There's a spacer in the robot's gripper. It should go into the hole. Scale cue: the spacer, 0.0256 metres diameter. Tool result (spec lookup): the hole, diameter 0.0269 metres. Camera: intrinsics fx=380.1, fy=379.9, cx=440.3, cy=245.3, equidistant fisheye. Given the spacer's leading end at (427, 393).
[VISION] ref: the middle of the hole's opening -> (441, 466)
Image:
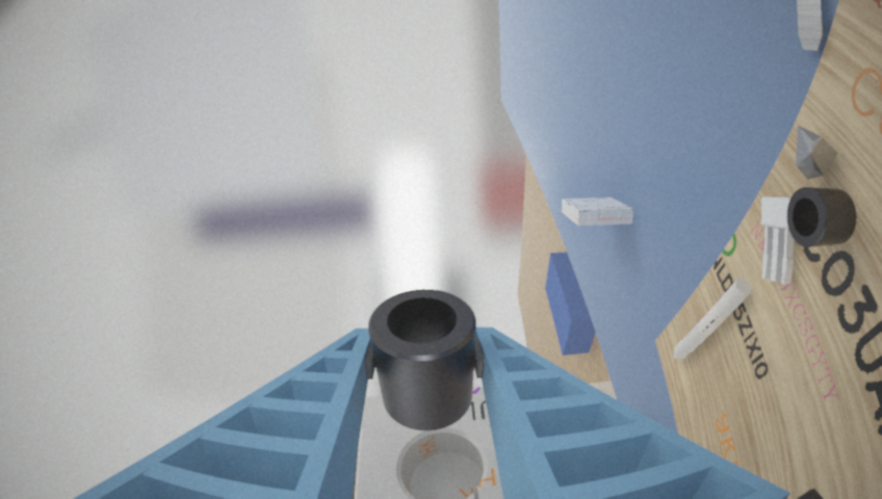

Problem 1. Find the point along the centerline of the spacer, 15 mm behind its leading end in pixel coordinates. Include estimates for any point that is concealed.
(424, 358)
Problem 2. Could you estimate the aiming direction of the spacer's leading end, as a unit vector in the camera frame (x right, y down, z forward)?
[0.02, 0.87, 0.50]
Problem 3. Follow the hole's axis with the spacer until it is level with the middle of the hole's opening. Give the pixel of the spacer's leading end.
(437, 432)
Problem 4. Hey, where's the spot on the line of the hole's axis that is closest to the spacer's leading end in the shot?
(431, 434)
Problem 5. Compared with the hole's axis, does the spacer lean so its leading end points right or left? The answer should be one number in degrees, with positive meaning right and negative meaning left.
-6
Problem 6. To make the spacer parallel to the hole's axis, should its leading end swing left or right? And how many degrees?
6° right
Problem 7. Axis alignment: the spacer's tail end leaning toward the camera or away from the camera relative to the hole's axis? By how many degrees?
5° away
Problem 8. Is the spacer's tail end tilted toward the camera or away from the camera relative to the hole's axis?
away
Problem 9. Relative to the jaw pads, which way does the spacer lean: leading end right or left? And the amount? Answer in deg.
2° right
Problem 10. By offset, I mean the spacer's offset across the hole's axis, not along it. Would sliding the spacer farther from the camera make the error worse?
Yes
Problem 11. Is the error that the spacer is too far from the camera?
Yes
